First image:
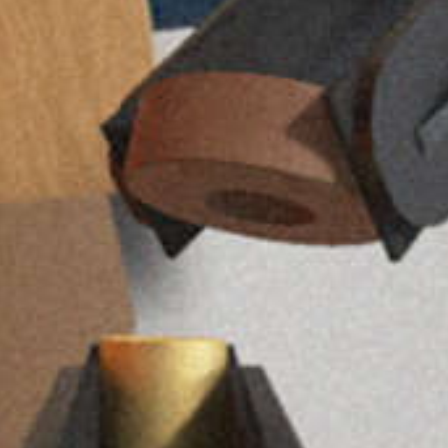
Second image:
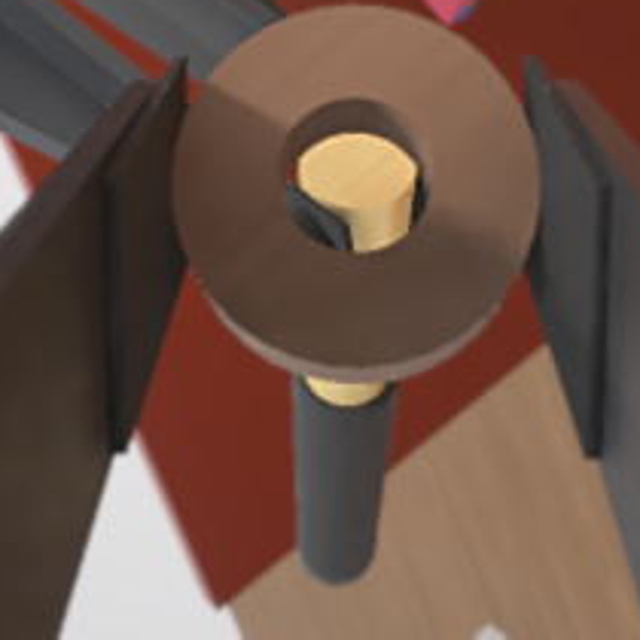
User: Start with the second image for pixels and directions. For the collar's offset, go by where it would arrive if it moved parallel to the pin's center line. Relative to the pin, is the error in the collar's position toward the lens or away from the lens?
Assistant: Toward the lens
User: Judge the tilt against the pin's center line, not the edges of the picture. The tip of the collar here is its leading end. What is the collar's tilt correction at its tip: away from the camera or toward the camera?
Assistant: The tip needs 14° toward the camera.
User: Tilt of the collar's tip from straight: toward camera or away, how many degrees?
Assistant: Away, 14°
